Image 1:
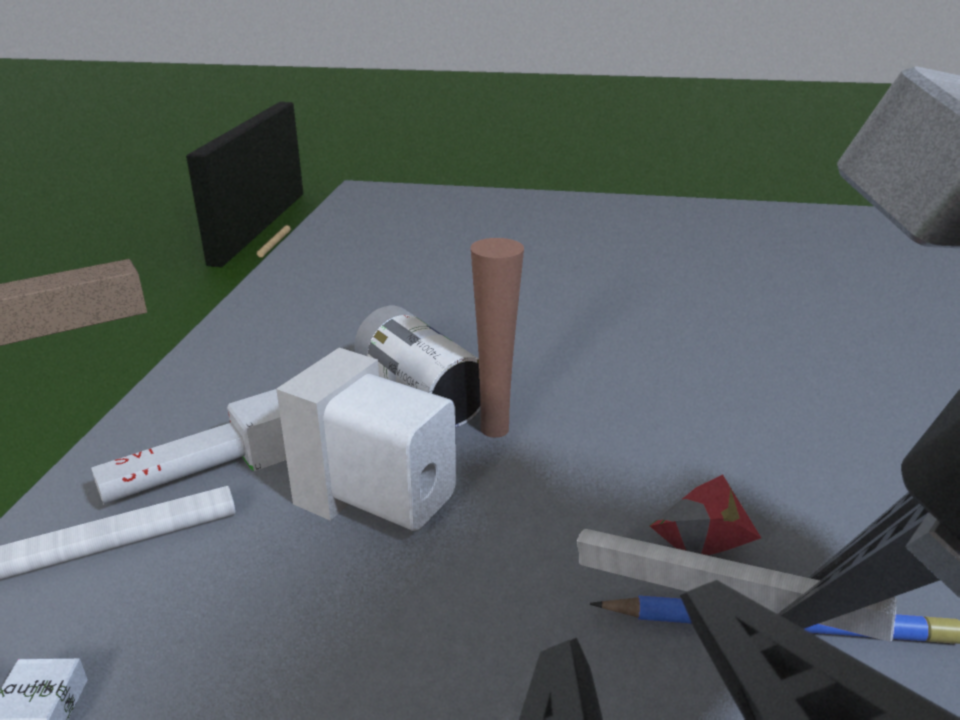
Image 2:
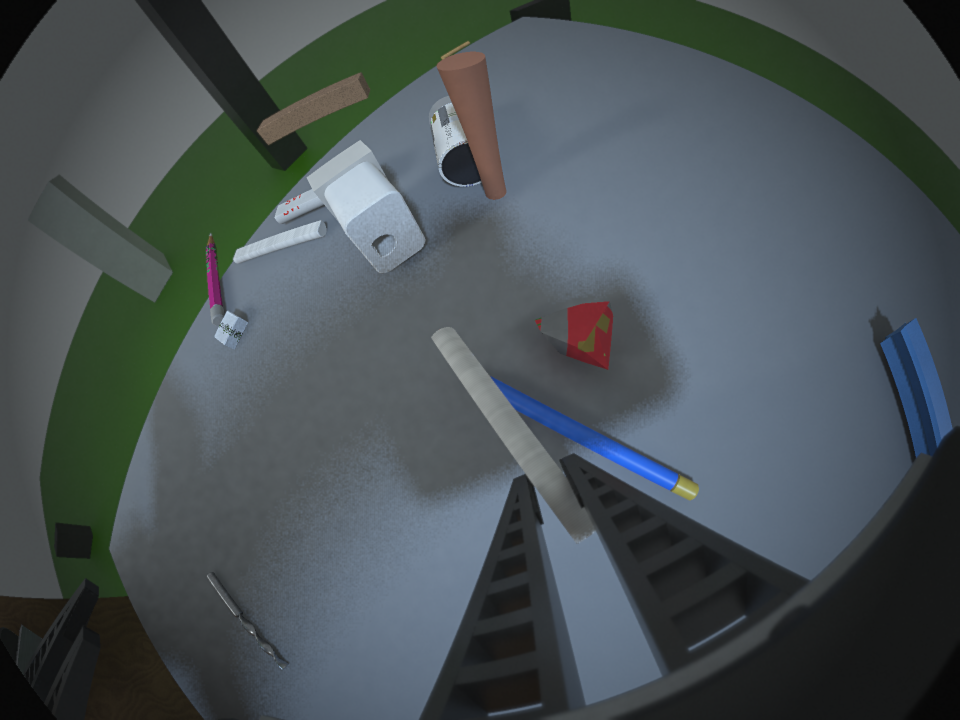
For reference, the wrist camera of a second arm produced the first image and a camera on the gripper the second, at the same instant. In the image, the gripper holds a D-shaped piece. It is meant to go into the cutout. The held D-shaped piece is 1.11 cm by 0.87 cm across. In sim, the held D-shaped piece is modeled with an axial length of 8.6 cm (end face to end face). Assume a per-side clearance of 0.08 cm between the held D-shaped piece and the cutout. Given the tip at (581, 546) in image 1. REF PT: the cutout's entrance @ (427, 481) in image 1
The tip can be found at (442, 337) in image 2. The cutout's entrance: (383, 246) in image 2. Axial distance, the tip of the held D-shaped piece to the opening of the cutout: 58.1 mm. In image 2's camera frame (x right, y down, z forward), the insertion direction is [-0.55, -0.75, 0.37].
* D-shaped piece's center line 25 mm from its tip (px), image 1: (661, 565)
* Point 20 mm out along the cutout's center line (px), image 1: (477, 501)
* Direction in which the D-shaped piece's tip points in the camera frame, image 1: [-0.85, -0.10, 0.51]
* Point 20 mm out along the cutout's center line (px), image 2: (401, 272)
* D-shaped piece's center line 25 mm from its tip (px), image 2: (476, 385)
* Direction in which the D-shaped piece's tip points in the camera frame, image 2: [-0.52, -0.68, 0.52]
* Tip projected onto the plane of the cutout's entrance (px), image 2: (381, 249)
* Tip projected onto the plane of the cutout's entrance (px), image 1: (424, 485)
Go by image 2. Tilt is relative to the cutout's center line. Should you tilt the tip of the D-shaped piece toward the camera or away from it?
toward
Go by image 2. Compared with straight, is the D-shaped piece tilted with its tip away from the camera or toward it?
It's tilted with its tip away from the camera.
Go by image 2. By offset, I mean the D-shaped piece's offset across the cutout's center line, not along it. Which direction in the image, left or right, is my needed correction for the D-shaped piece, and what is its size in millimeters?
Right, 1.5 mm
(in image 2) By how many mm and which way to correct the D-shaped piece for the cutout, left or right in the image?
1.5 mm right
